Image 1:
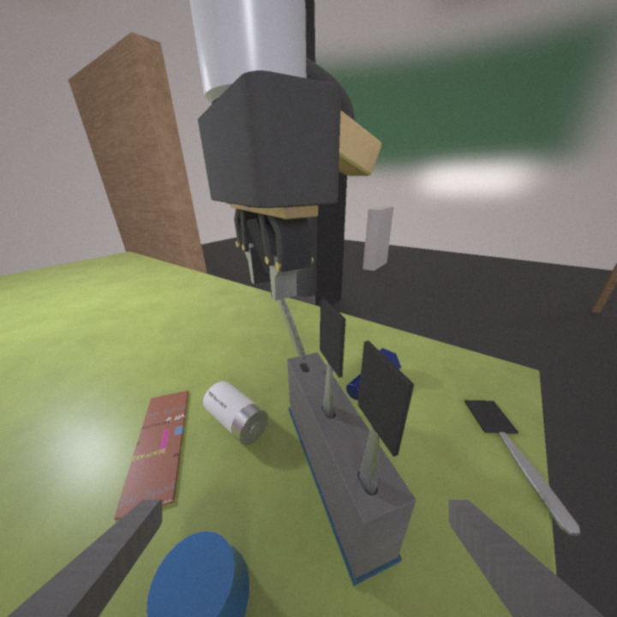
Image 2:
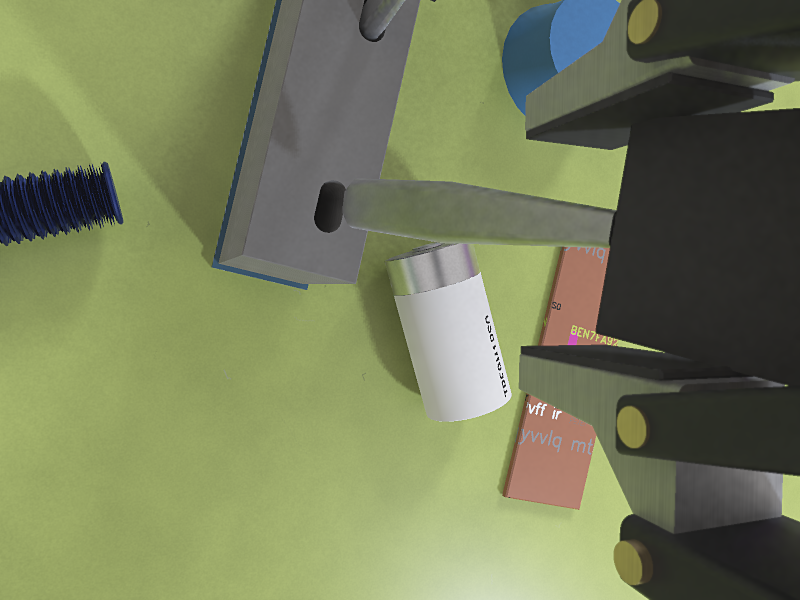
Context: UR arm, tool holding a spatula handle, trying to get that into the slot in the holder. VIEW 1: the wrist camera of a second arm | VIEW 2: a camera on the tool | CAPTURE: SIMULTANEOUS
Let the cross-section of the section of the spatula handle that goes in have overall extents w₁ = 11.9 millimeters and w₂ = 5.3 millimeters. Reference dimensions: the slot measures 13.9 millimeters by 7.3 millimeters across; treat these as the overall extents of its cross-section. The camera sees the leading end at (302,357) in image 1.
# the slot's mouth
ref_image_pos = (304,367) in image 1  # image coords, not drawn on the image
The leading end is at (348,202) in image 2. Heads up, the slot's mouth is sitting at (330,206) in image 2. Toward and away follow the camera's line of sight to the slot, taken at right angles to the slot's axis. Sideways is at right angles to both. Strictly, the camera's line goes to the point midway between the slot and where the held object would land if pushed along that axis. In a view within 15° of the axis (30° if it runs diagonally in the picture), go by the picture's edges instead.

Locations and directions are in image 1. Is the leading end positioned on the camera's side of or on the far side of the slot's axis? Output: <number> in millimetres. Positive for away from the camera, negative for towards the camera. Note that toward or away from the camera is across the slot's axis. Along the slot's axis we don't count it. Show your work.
Image 1: leading end at (302,357), slot at (304,367)
Image 2: leading end at (348,202), slot at (330,206)
Let g be the gap along the axis, d the offset away from image 1's camera, and s the offset to the right in image 1
s ≈ -1.6 mm
In image 1 it looks 8.2 mm out along the axis: 0.78 g + 0.62 d = 8.2
In image 2 it looks 4.4 mm out along the axis: 0.28 g - 0.81 d - 0.52 s = 4.4
Solving: g = 11.0 mm, d = -0.6 mm
So: -0.6

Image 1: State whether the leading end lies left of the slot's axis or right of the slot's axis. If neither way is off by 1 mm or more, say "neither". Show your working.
Leading end at (302,357), slot at (304,367)
Gap along the axis ≈ 11.0 mm
Pushed straight in, it lands at (303,368)
Its miss has a component of 1.8 px left
Scale that way ≈ 1.13 px/mm
Offset = 1.8 / 1.13 = 1.6 mm
So: left

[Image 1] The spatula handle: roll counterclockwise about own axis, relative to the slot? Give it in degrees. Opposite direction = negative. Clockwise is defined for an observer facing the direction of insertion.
9

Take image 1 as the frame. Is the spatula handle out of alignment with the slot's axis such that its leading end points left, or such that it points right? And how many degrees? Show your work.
Leading end at (302,357)
50 mm back along its center line: (284,307)
If it were straight, that would be at (301,305)
The difference has a component of 17.4 px left
At about 1.29 px/mm, that's 17.4 / 1.29 = 13.5 mm
Its tail end leans asin(13.5 / 50) = 16° that way, so its leading end points right
So: right, 16°

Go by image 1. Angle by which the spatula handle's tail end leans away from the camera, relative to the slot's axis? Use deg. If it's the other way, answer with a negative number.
1
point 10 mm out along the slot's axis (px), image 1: (304,358)
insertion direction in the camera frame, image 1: [0.02, 0.89, 0.46]
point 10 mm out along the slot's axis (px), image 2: (341,201)
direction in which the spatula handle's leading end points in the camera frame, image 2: [-0.56, -0.18, 0.81]
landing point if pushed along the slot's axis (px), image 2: (336,207)
